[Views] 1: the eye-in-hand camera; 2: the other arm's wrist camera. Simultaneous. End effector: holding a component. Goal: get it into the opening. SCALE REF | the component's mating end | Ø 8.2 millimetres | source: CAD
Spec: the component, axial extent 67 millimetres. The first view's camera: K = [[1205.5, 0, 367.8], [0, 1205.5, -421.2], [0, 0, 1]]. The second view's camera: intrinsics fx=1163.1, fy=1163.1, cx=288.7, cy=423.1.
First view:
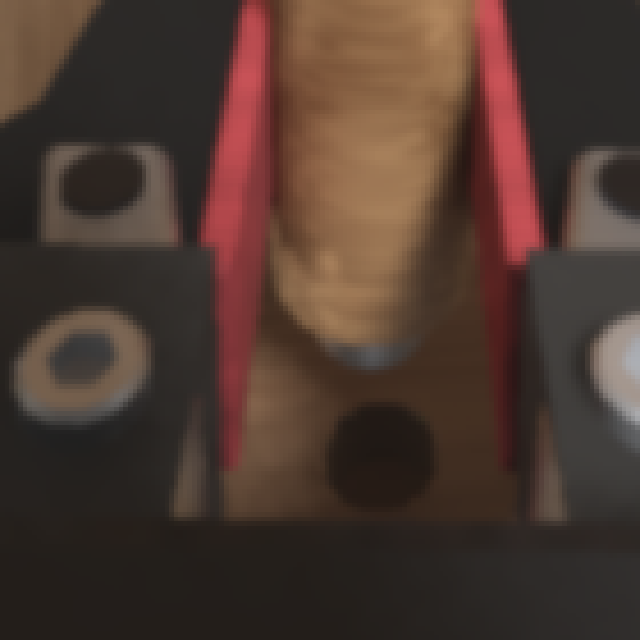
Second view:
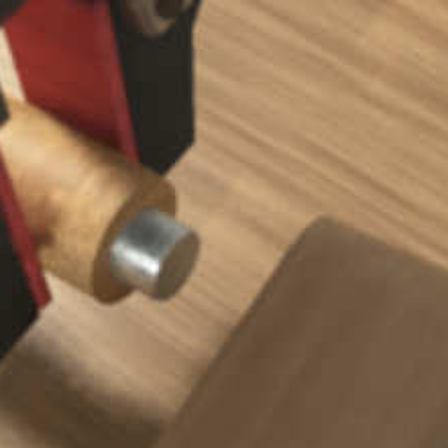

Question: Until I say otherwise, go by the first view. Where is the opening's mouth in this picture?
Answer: (380, 454)
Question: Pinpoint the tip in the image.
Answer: (370, 323)
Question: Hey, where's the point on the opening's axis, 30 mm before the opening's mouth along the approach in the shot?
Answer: (351, 110)
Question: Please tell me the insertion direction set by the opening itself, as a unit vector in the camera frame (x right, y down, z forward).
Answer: [0.07, 0.97, 0.23]
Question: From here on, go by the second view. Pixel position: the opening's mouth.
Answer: (281, 317)
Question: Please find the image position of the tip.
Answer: (177, 267)
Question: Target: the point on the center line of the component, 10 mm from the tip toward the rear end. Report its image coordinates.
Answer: (98, 222)
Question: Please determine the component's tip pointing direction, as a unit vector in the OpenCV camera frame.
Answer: [0.83, 0.49, -0.26]
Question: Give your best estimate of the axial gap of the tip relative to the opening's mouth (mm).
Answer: 12
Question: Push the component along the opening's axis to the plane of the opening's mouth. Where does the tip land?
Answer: (282, 316)
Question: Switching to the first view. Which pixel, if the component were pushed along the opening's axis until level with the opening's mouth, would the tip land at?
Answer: (381, 454)
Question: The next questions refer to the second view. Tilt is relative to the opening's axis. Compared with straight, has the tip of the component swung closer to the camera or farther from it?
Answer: closer
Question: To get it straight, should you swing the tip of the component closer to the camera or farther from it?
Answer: farther
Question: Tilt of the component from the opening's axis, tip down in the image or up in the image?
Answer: down
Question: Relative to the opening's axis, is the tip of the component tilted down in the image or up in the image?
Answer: down
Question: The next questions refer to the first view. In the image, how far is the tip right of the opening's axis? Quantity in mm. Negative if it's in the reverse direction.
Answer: 0
